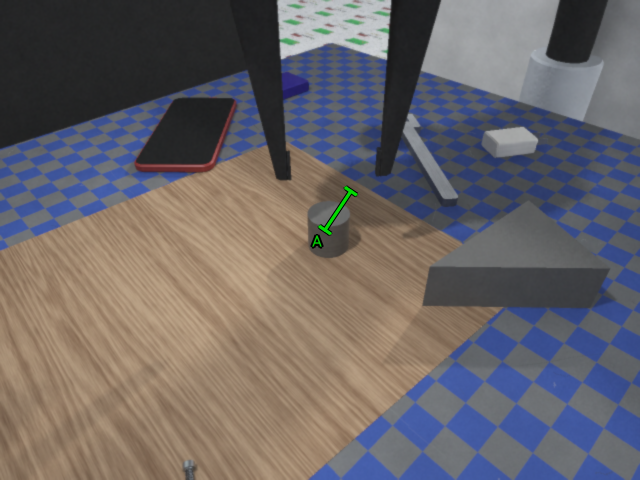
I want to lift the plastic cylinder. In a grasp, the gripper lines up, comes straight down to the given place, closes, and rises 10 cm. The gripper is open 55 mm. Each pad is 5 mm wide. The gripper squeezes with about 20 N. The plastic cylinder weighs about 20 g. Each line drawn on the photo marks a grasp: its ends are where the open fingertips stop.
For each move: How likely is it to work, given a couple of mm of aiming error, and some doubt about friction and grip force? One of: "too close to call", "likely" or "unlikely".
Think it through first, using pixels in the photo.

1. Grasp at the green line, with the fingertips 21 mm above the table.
Open fingertips: [325, 230] and [350, 191]
Way in: a finger hits the plastic cylinder at [327, 221].
Answer: unlikely
